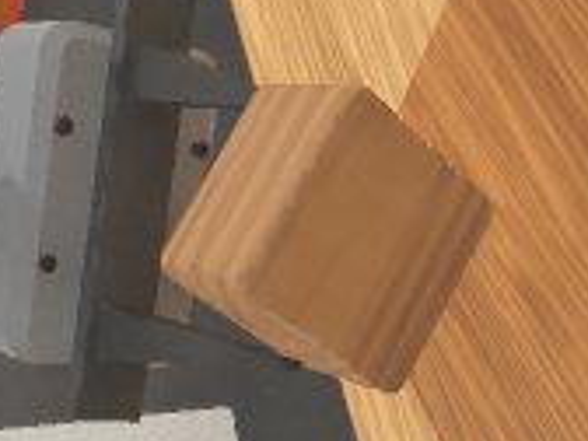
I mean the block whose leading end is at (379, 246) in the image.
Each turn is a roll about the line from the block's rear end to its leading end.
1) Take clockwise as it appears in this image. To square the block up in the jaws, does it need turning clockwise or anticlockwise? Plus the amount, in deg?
Anticlockwise, 25 deg
